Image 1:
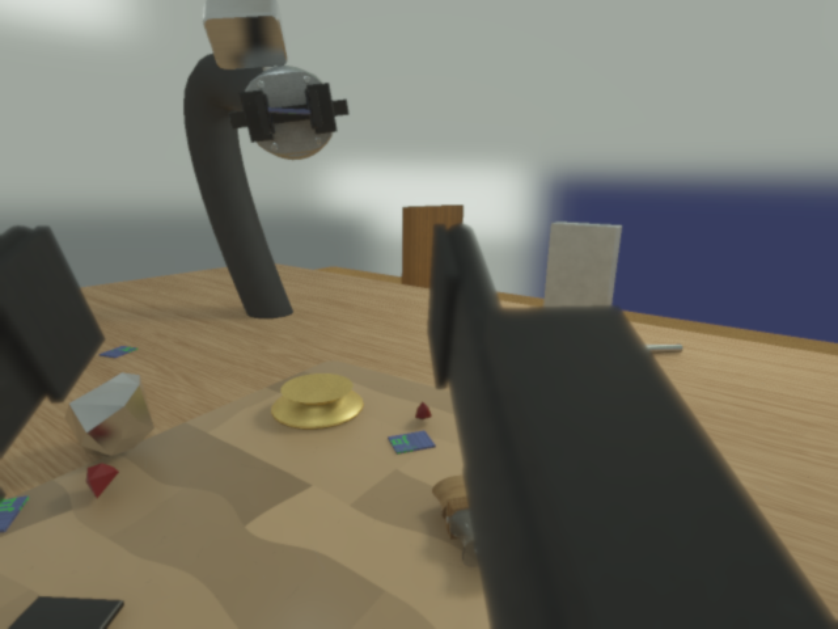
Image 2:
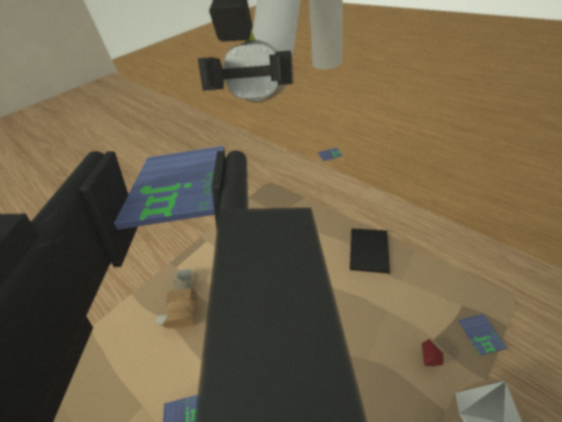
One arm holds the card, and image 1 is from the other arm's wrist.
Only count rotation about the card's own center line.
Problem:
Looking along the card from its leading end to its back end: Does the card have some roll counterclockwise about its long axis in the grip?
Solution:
no

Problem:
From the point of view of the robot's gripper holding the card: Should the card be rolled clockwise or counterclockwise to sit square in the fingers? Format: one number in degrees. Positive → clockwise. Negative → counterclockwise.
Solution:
9

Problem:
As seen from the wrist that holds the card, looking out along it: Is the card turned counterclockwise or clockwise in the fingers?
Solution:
counterclockwise

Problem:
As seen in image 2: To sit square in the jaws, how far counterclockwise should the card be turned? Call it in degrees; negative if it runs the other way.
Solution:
-9
